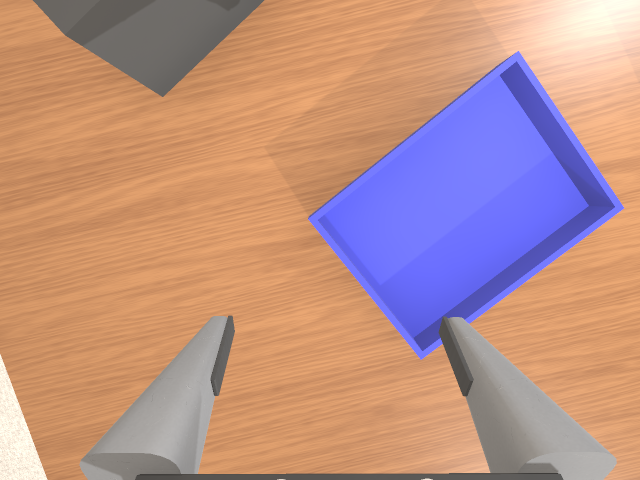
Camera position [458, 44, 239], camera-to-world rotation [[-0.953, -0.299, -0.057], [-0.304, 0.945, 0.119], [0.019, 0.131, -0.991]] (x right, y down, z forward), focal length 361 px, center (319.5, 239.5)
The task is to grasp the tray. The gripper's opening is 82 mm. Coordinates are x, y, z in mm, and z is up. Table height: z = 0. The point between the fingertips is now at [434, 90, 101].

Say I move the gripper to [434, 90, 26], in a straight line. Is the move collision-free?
Yes

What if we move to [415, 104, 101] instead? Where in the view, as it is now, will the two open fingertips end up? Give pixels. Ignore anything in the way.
[270, 367] and [472, 368]

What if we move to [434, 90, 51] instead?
[254, 289] and [407, 290]

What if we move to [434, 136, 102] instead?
[202, 426] and [402, 426]

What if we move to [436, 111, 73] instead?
[231, 340] and [401, 341]
